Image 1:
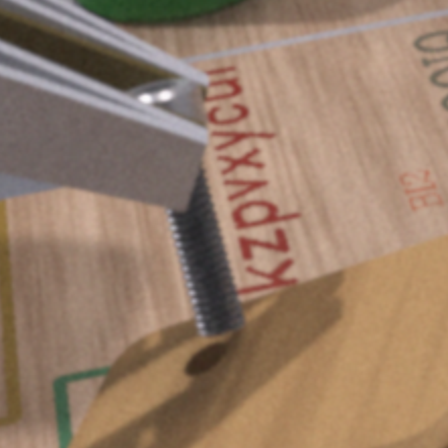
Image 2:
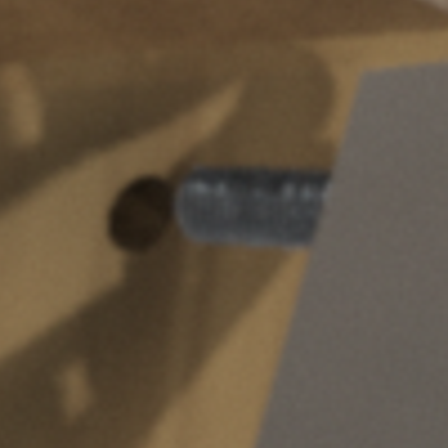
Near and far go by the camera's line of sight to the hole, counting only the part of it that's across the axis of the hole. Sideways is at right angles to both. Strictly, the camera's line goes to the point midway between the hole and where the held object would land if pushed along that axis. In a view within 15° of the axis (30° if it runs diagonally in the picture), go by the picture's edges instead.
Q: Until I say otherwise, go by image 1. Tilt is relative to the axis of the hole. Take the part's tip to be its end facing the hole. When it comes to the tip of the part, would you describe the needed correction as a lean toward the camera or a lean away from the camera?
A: Away
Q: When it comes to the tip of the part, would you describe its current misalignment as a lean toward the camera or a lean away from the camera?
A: Toward
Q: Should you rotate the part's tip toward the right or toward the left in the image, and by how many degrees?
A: Toward the right, 19°
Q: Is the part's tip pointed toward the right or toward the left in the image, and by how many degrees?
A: Toward the left, 19°
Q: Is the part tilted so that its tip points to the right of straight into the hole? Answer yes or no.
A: no
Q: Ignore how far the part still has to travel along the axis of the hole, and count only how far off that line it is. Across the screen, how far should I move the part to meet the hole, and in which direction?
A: 3.1 mm to the left
